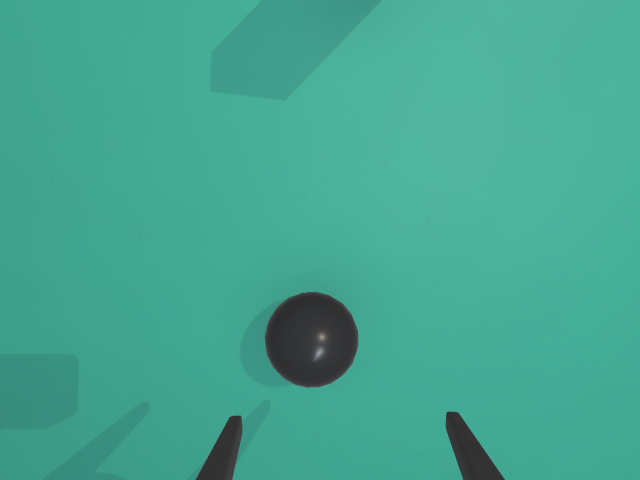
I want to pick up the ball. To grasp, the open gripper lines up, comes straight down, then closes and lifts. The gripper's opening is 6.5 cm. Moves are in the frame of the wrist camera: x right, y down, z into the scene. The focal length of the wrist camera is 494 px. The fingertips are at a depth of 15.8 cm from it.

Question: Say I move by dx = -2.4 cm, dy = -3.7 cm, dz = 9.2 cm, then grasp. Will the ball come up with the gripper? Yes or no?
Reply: No

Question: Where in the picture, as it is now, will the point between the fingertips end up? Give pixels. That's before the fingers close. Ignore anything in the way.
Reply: (287, 282)

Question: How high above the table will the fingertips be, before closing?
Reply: 3.1 cm

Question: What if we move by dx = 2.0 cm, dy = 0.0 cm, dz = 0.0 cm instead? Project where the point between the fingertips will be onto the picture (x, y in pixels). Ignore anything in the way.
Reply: (406, 421)

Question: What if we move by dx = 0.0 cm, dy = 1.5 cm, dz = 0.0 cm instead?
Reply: (343, 467)

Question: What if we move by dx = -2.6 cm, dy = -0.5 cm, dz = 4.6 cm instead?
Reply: (274, 368)
